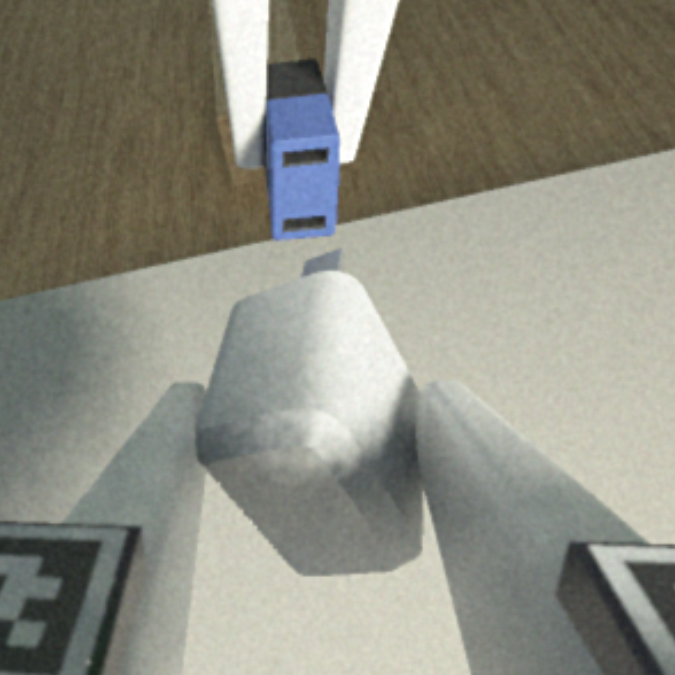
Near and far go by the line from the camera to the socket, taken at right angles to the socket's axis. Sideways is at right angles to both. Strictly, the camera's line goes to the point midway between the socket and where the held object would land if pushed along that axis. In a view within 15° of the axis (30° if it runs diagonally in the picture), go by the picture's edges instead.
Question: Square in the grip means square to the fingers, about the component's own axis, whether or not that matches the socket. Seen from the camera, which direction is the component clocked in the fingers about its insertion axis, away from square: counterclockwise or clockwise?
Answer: counterclockwise
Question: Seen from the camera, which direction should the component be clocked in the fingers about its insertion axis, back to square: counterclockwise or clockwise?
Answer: clockwise
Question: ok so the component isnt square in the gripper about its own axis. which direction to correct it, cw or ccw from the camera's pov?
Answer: cw
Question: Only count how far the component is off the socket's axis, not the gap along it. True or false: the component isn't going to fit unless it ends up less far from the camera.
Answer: True
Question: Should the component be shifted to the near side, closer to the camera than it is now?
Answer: Yes
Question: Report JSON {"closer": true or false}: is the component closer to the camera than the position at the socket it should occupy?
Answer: {"closer": false}
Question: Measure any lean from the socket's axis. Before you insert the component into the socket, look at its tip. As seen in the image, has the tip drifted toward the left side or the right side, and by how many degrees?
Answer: The right side, 13 degrees
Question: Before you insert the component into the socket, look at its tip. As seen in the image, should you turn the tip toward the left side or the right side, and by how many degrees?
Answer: The left side, 13 degrees
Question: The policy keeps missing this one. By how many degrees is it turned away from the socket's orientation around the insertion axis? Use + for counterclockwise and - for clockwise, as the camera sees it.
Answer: 27°
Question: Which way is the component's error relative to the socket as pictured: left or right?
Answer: Right
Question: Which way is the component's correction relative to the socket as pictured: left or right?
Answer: Left
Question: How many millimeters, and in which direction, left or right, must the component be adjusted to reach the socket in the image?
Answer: 3 mm, left
